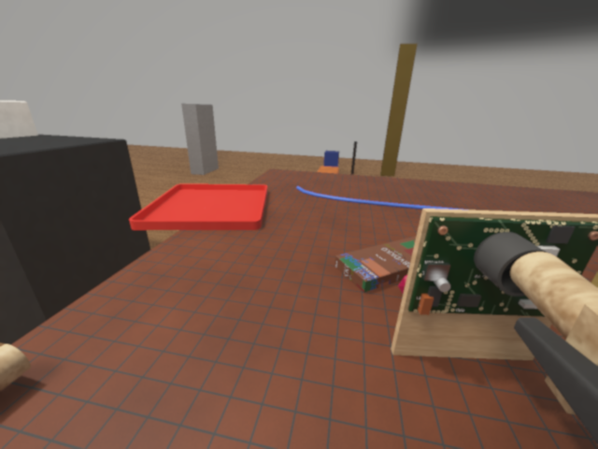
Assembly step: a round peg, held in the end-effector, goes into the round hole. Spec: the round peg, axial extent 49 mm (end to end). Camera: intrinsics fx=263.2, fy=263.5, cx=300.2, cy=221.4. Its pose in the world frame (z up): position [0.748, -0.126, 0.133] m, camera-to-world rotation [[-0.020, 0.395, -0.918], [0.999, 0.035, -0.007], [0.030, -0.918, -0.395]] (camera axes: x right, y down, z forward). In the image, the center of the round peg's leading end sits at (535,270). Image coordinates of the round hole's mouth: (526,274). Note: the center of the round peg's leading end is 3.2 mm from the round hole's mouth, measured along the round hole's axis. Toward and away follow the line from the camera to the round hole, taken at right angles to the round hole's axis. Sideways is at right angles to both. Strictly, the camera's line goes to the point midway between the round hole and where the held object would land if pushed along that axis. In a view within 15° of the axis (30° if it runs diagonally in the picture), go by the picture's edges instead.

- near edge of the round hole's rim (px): (510,262)
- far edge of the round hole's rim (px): (541,285)
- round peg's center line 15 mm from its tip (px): (561,294)
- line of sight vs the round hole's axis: 49.9°
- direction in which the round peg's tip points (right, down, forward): [0.20, -0.39, 0.90]
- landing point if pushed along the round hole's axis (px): (529,266)

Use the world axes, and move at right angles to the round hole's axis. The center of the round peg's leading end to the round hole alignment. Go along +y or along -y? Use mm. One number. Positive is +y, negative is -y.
0.2

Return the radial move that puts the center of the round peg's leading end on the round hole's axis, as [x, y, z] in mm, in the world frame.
[0.0, 0.2, -3.7]

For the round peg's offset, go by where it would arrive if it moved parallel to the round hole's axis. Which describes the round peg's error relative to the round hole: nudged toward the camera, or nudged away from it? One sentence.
It's nudged toward the camera.

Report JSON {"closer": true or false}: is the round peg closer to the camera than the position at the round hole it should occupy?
{"closer": true}

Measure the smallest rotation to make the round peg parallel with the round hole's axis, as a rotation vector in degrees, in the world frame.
[0, 0, 10]

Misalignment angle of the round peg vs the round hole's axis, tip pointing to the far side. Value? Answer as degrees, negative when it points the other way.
8.7
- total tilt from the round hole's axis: 10.4°
